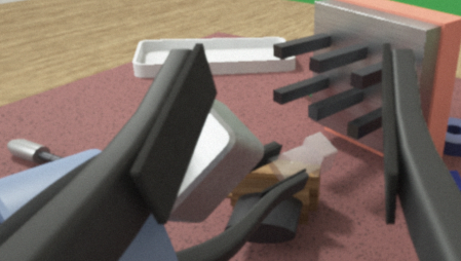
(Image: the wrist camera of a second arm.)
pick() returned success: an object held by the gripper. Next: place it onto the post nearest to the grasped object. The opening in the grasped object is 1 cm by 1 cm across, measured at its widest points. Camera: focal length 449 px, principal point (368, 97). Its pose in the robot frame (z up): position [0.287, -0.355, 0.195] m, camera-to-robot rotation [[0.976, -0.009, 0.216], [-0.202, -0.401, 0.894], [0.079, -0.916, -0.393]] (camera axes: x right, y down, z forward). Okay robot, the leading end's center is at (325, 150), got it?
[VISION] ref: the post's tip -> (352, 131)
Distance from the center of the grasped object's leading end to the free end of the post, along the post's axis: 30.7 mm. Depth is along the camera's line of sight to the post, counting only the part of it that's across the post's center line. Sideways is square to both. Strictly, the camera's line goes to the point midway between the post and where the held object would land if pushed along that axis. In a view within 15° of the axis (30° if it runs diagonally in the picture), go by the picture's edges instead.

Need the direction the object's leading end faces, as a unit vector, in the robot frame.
[0.82, 0.57, 0.00]

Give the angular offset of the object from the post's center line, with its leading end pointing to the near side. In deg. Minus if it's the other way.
4

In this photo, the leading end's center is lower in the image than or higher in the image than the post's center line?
Lower

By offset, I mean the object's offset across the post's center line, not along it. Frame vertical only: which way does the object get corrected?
Toward the top

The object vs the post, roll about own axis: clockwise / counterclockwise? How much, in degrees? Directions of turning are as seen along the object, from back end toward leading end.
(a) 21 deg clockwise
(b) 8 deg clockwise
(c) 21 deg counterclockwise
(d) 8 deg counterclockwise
a

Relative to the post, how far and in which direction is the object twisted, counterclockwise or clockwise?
It's twisted 21° clockwise.

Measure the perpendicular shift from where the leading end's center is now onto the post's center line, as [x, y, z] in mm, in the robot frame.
[-3.0, 3.5, 0.5]

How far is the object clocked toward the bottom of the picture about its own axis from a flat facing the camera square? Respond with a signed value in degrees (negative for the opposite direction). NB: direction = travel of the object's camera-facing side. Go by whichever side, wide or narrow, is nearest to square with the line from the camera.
-31

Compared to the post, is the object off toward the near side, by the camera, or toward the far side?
Toward the near side, 3.2 mm.

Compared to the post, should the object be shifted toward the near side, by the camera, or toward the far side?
Toward the far side, 3.2 mm.

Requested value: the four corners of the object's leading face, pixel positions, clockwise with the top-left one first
(320, 131), (338, 151), (330, 170), (312, 150)

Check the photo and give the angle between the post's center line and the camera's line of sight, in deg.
46 deg

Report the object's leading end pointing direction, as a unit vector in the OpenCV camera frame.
[0.69, -0.24, 0.69]

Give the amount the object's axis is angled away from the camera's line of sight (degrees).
54 deg

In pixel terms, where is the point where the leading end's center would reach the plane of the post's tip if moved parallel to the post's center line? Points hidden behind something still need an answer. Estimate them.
(358, 134)

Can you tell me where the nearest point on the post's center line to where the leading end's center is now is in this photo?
(319, 147)

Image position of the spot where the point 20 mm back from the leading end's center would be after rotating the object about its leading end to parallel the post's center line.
(300, 163)
